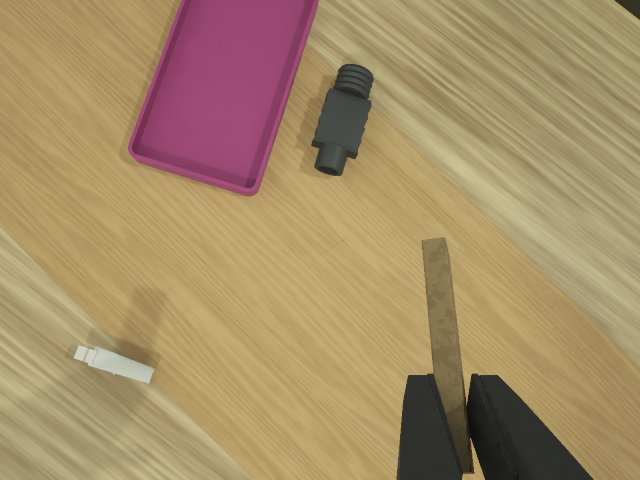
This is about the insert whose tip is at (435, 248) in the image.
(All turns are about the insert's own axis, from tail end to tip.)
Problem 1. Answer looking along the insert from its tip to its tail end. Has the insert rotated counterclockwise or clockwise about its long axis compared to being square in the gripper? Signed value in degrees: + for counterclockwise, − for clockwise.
-18
